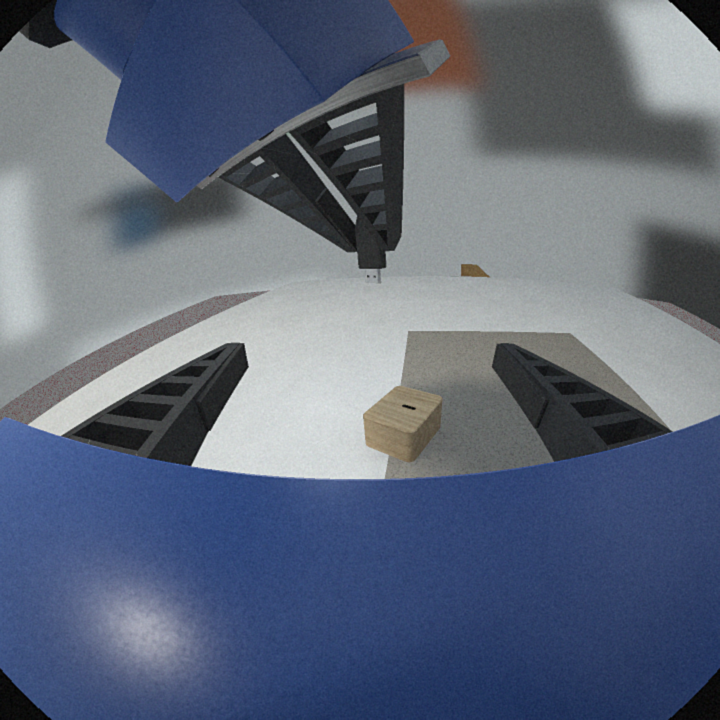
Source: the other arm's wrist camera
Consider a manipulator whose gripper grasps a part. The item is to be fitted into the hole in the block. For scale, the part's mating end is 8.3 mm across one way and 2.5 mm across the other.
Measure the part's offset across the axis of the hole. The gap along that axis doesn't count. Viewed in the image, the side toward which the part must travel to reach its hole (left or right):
Right
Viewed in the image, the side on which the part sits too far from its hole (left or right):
Left
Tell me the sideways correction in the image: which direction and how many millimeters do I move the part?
Right, 14.9 mm
